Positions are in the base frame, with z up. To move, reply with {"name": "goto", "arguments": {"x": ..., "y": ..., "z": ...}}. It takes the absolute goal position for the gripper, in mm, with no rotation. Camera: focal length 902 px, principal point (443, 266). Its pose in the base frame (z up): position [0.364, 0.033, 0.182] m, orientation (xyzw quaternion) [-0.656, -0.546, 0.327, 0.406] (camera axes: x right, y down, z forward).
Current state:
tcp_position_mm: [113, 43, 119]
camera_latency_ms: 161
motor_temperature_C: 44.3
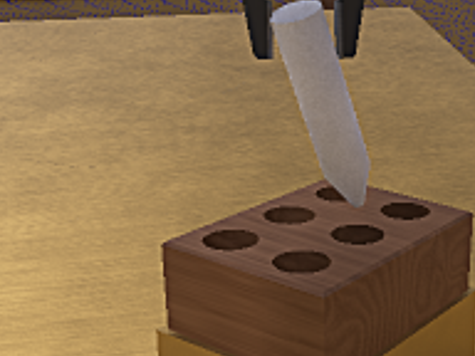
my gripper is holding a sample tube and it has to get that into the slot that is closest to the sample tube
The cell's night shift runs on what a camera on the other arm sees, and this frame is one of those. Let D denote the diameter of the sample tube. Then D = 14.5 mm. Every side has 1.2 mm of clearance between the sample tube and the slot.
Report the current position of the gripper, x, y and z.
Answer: [113, 43, 119]
